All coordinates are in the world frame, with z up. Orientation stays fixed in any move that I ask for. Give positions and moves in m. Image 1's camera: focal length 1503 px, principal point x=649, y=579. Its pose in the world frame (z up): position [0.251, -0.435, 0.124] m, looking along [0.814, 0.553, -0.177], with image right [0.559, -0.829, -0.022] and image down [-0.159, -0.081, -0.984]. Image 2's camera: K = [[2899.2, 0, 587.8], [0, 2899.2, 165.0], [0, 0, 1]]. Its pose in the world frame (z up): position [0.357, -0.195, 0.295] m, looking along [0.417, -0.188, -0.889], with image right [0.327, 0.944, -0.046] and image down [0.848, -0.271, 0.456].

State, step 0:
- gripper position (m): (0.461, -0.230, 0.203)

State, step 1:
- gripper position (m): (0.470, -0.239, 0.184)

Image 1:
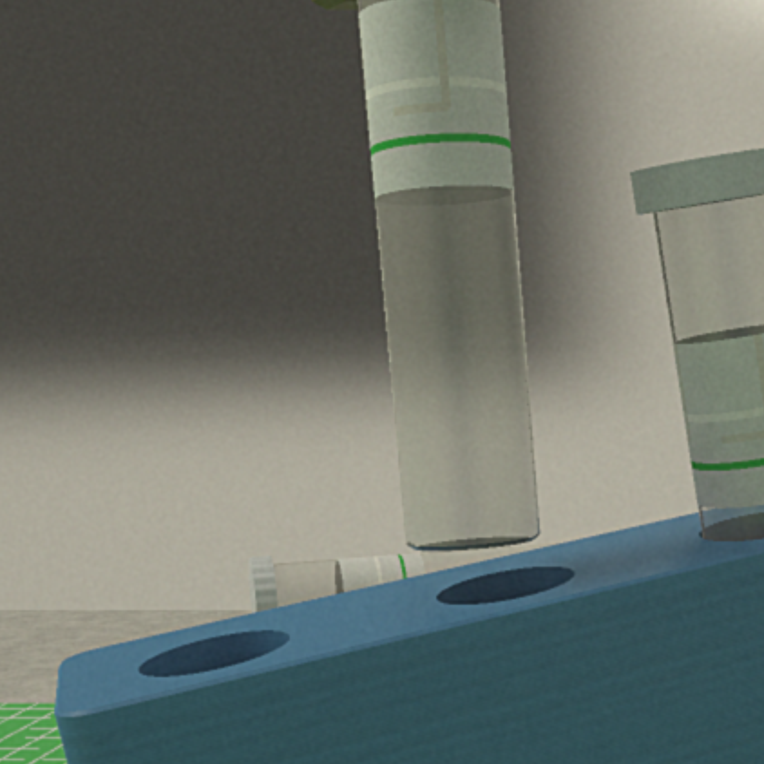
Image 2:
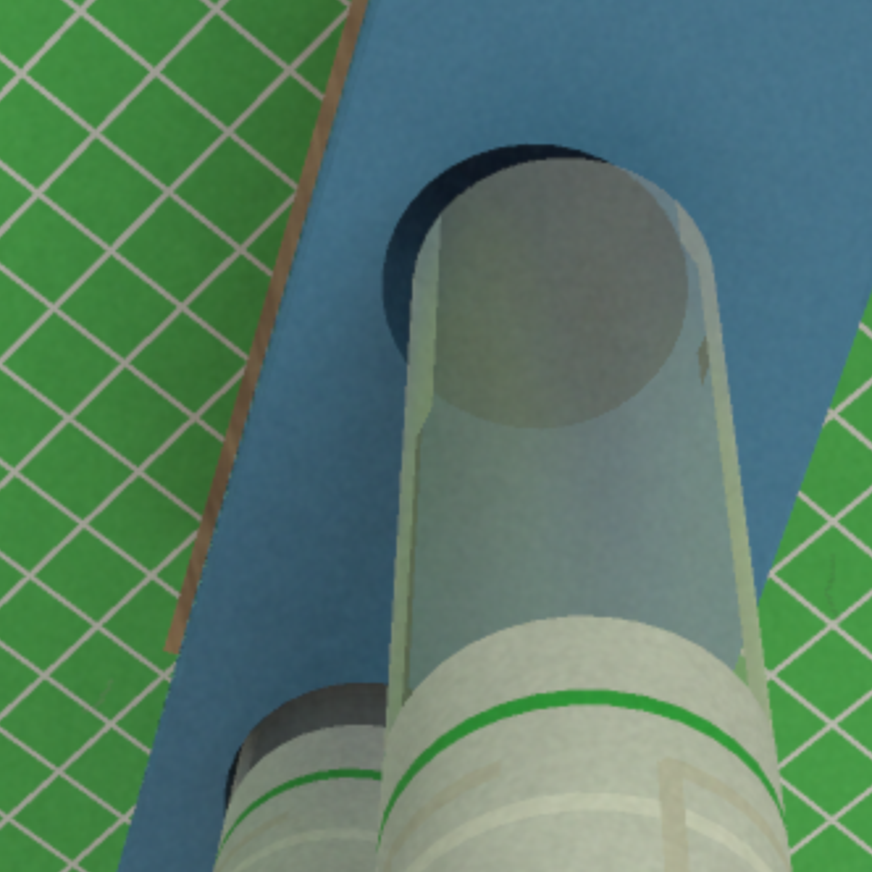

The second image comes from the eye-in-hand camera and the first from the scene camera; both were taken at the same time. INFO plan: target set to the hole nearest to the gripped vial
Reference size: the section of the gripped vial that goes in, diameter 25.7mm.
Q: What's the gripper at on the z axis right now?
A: 0.184
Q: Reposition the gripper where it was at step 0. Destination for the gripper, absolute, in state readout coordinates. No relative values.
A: (0.461, -0.230, 0.203)
